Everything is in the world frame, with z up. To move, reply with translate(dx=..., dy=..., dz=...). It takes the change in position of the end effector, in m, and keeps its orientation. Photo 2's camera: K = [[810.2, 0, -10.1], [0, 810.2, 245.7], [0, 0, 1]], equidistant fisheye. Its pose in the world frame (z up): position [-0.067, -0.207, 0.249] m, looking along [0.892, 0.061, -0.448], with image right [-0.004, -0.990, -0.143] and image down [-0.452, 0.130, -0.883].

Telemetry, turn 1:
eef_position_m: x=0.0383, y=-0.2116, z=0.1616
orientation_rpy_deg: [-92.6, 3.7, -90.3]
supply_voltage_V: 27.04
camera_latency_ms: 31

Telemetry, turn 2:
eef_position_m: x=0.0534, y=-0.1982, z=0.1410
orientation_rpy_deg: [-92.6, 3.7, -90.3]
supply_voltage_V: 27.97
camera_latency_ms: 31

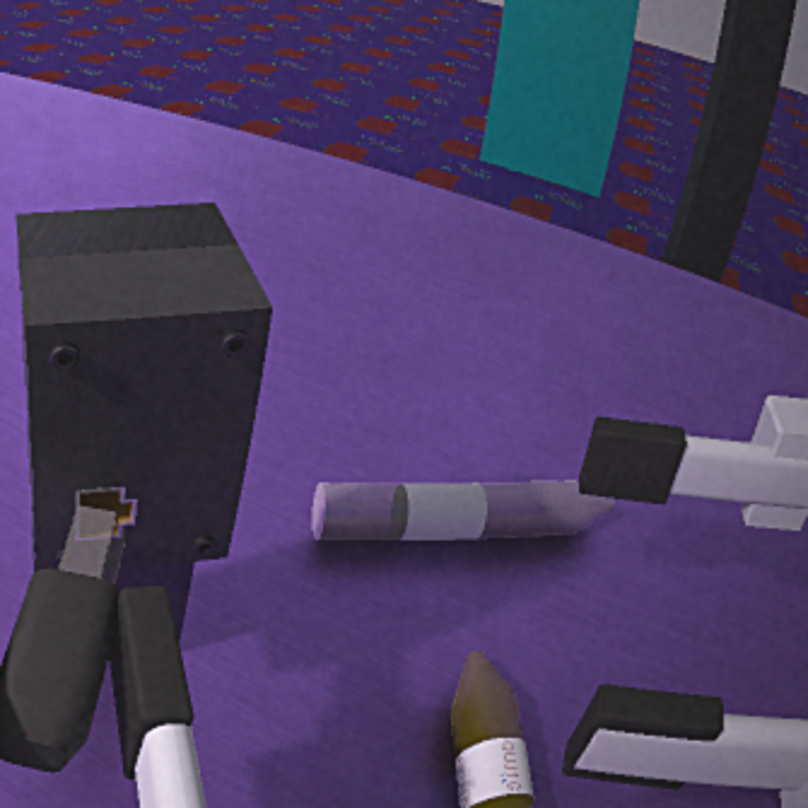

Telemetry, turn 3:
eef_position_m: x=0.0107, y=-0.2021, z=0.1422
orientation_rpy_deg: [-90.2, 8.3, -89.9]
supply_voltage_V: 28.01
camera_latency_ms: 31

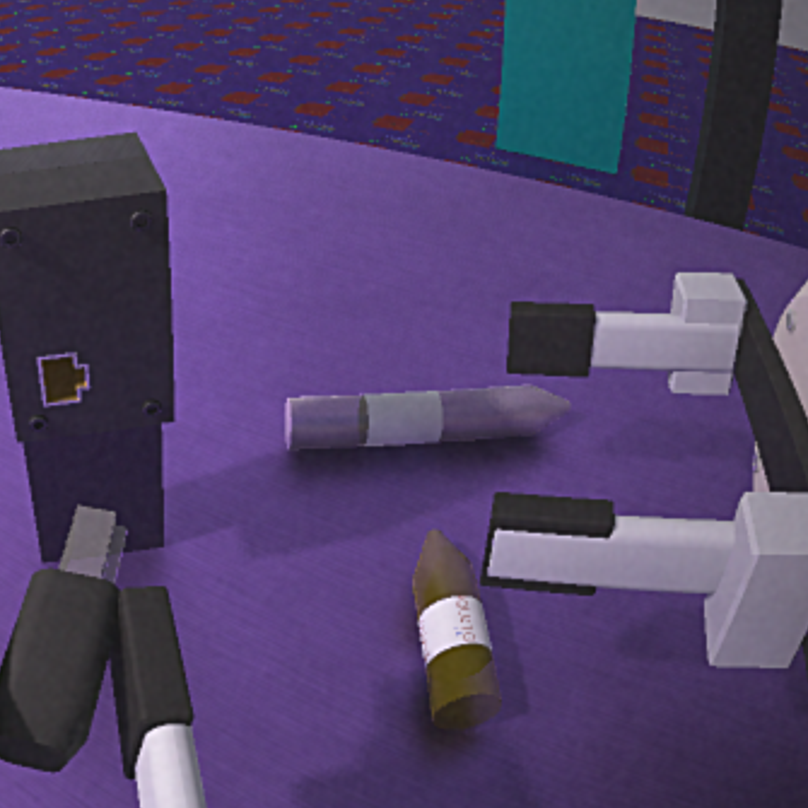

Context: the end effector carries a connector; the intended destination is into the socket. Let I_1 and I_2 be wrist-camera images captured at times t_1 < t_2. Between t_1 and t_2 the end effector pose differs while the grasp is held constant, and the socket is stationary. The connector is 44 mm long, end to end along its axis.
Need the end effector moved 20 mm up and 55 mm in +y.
translate(dx=0.0000, dy=0.0550, dz=0.0200)
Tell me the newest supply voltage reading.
28.01 V
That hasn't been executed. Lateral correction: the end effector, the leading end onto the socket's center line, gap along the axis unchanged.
translate(dx=0.0000, dy=0.0028, dz=-0.0004)
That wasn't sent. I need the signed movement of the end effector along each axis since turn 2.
x=-0.0427, y=-0.0039, z=0.0012
